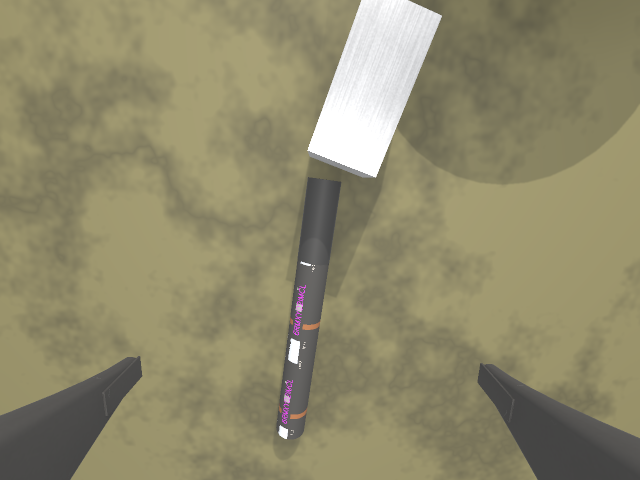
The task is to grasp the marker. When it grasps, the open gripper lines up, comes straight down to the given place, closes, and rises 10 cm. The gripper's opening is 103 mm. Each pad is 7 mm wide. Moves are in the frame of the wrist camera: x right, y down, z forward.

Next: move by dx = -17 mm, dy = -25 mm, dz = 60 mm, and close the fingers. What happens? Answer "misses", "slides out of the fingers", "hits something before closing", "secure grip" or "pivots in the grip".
secure grip

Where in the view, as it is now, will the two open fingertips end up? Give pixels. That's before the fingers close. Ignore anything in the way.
(179, 266) and (383, 271)

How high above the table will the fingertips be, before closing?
8 mm

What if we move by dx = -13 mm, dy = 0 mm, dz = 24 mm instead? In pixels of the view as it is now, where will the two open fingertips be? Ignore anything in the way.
(145, 338) and (413, 344)

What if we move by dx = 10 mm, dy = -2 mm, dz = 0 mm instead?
(175, 359) and (512, 365)
